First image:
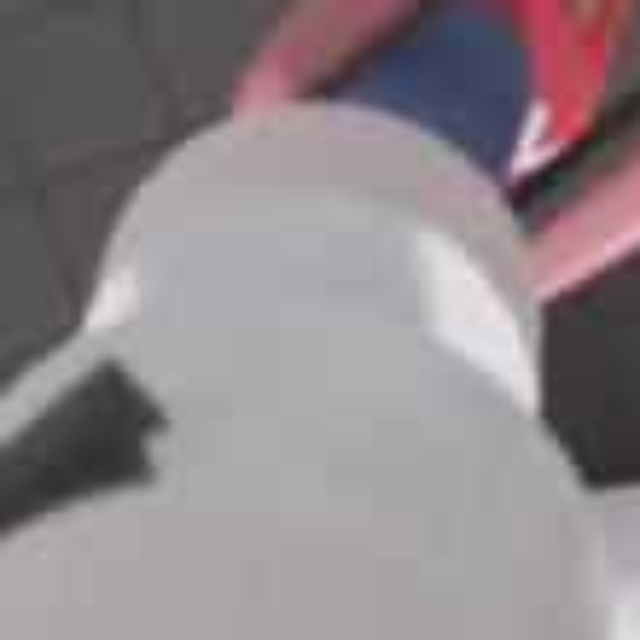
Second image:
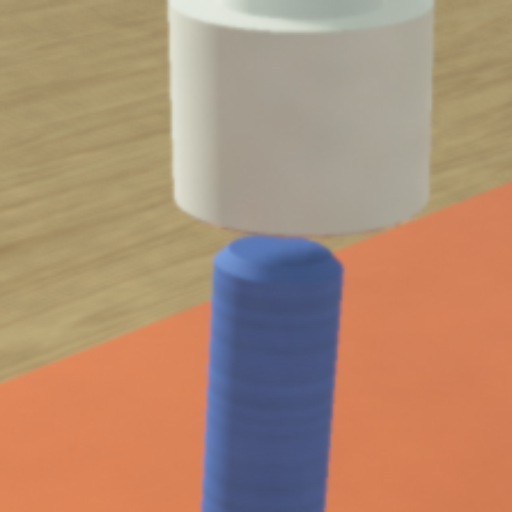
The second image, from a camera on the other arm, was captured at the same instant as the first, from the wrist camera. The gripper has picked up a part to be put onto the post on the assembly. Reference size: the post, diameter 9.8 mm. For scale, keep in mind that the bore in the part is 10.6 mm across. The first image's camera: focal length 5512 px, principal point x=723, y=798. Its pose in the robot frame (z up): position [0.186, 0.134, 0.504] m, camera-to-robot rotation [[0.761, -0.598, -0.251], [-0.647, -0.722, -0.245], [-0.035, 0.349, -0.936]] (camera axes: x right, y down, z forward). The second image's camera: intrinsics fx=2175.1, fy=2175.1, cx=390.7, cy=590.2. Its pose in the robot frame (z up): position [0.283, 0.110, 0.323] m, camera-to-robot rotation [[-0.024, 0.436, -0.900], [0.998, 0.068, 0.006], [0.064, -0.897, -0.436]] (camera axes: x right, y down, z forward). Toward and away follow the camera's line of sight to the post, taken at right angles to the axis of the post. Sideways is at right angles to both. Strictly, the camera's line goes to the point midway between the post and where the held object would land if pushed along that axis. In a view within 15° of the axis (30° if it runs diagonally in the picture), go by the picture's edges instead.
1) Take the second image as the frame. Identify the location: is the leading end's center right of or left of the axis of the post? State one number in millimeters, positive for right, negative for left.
1.4
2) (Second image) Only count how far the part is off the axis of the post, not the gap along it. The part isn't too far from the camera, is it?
No, it isn't.
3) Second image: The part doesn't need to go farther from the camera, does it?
Yes, it does.
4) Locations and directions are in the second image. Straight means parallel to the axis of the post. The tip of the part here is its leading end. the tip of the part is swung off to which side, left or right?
right
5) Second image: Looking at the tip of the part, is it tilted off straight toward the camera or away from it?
Away
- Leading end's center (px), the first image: x=320, y=316
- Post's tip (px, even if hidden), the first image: x=327, y=338
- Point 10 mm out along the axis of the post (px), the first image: x=299, y=399
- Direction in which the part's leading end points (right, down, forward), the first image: [-0.02, -0.36, 0.93]
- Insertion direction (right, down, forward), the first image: [0.05, -0.33, 0.94]
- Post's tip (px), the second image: x=279, y=250
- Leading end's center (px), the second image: x=301, y=198
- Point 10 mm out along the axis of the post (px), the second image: x=288, y=118
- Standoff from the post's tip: 4.6 mm
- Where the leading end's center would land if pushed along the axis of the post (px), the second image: x=297, y=258
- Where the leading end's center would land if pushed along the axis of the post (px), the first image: x=332, y=289
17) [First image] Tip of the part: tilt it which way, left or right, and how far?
4° to the right
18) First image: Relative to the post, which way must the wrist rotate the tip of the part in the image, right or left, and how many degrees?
Right, 4 degrees
